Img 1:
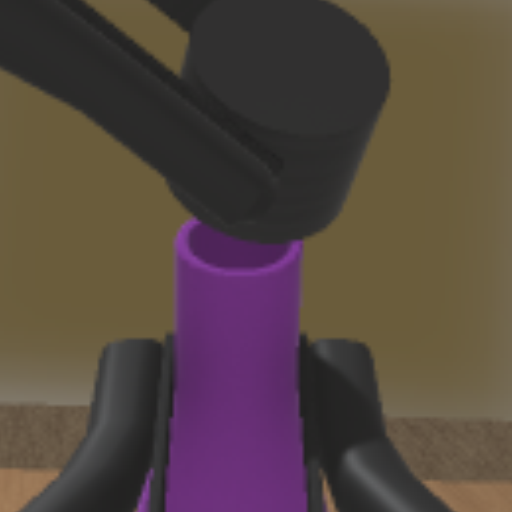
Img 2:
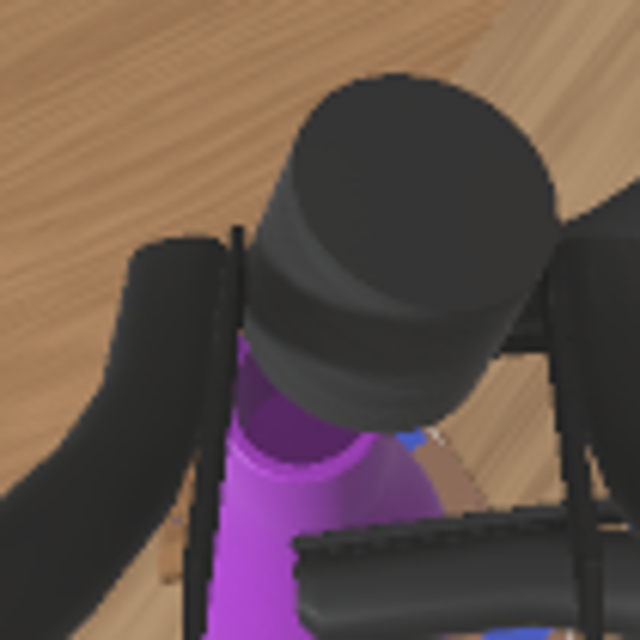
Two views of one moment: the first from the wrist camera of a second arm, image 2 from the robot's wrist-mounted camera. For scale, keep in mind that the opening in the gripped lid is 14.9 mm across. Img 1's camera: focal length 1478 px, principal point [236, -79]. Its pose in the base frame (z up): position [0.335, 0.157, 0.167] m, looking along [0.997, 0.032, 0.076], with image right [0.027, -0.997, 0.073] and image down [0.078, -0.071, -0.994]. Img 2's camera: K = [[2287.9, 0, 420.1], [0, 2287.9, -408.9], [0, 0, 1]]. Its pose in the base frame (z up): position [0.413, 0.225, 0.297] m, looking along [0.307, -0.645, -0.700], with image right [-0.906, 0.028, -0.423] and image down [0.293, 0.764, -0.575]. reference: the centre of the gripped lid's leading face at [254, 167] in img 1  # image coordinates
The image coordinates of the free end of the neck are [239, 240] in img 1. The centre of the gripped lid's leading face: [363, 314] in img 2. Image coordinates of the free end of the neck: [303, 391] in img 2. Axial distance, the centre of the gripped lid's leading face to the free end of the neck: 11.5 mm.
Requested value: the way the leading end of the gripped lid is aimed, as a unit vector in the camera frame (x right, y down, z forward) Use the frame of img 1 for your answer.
[-0.21, 0.76, 0.62]

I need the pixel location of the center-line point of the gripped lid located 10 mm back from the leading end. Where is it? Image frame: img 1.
[277, 98]

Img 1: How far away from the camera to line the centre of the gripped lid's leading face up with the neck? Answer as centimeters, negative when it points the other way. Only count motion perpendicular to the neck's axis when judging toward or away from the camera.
0.47

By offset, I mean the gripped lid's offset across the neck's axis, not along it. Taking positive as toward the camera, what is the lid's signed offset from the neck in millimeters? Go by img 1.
+4.7 mm

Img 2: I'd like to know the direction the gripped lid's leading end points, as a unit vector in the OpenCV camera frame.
[-0.29, 0.75, 0.60]

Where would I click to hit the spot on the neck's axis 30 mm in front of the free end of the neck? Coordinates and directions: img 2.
[288, 233]

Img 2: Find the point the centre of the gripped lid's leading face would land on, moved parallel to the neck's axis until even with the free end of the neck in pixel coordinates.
[365, 370]

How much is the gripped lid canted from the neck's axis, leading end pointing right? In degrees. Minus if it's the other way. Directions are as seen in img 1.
-11.5

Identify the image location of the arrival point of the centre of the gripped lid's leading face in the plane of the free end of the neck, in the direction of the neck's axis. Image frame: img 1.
[251, 266]

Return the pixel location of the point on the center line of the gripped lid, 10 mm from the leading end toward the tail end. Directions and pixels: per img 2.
[403, 233]

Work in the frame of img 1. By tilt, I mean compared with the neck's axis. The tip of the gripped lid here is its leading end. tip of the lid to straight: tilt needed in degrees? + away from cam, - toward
-17.8°

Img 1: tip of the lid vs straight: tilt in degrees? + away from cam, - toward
+17.8°

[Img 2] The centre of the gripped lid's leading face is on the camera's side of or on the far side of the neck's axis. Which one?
Far side

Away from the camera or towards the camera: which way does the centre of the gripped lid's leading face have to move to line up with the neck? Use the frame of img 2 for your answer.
Towards

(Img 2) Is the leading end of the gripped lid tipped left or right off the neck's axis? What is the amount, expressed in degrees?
17.7 degrees left
